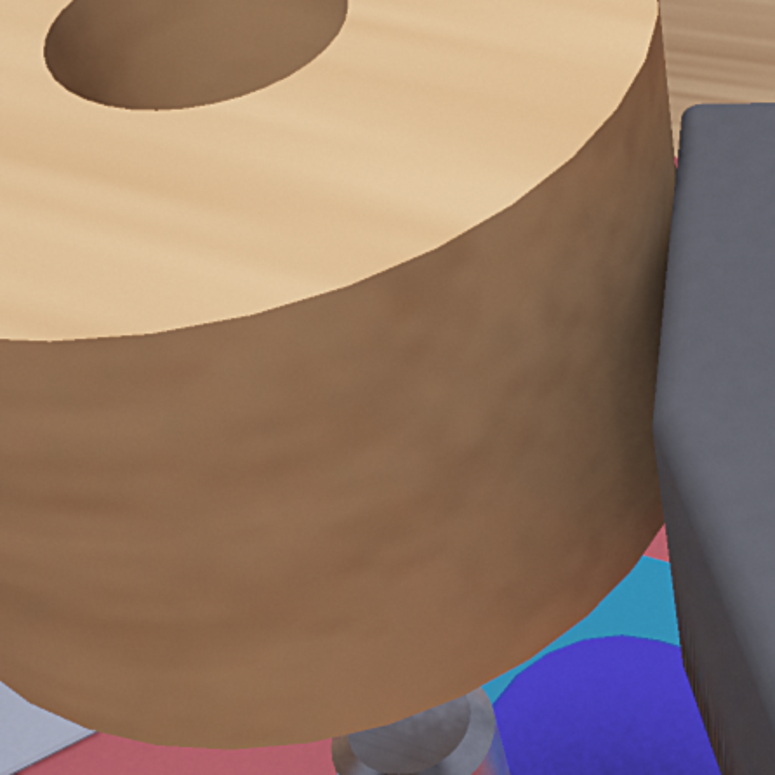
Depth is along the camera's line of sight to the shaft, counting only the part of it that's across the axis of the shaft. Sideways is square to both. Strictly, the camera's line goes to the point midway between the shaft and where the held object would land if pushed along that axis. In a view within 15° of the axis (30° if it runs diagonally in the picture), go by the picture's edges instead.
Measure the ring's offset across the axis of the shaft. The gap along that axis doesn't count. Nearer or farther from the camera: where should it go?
nearer

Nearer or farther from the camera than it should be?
farther
